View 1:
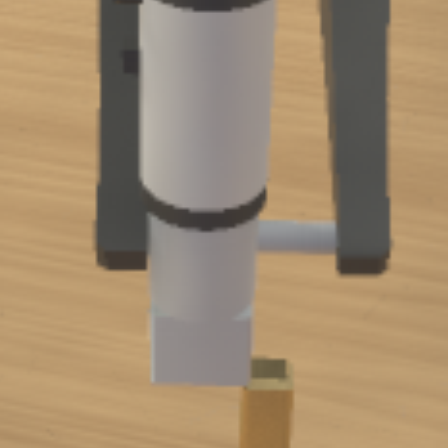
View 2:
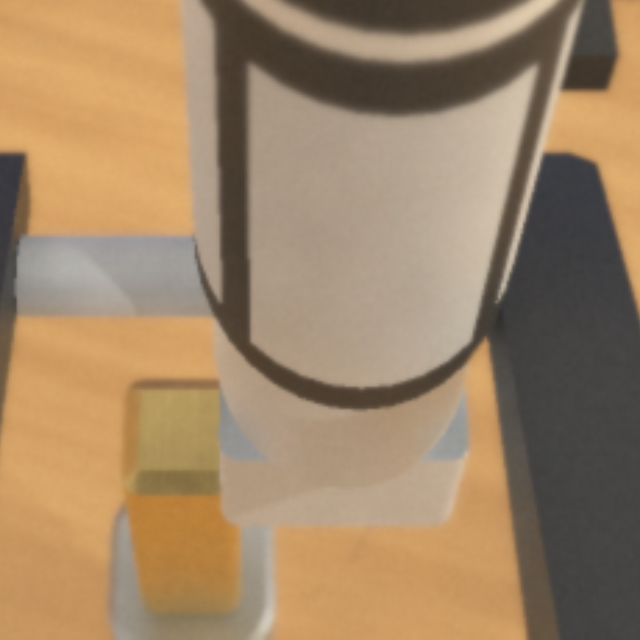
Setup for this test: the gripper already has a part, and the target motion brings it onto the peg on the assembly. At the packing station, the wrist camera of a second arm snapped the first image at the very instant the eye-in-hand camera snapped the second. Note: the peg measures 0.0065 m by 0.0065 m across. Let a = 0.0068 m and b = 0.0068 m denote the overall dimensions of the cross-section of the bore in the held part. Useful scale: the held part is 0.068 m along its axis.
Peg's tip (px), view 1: [268, 368]
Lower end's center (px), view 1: [200, 357]
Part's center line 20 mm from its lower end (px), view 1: [203, 215]
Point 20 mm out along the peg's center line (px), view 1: [276, 228]
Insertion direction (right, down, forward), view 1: [-0.04, 0.79, 0.62]
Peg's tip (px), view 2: [179, 429]
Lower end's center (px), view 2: [333, 412]
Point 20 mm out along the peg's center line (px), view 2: [166, 273]
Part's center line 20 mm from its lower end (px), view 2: [349, 252]
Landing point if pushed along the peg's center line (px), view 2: [332, 423]
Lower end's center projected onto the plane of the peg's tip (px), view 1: [200, 368]
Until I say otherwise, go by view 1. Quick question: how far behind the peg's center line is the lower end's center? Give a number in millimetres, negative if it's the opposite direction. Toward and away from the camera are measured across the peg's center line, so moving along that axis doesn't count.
-1
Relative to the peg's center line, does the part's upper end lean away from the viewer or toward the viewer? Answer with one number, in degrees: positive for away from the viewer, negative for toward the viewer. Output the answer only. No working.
0
